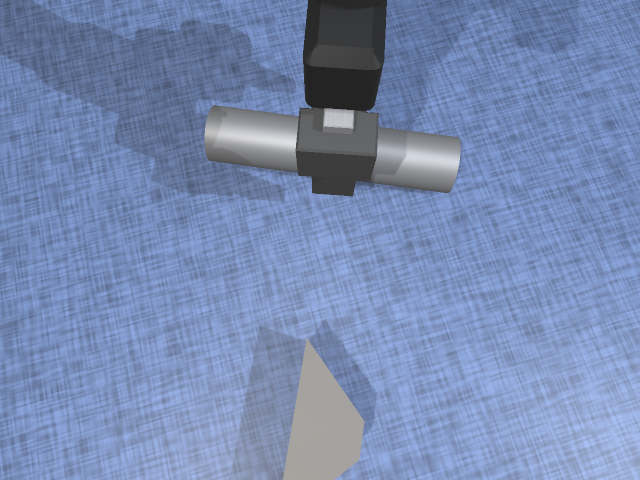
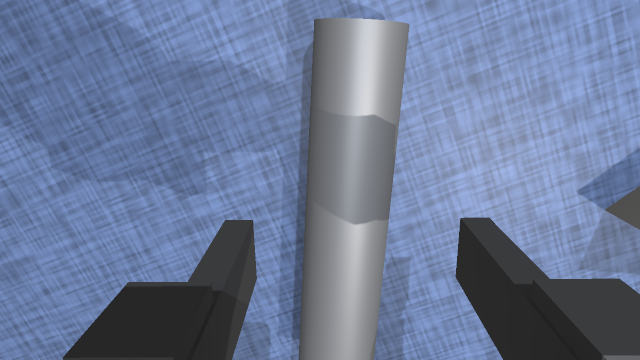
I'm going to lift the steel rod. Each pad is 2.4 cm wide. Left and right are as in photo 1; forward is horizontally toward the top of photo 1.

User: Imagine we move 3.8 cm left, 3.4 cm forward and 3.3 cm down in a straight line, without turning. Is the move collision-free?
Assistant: No.
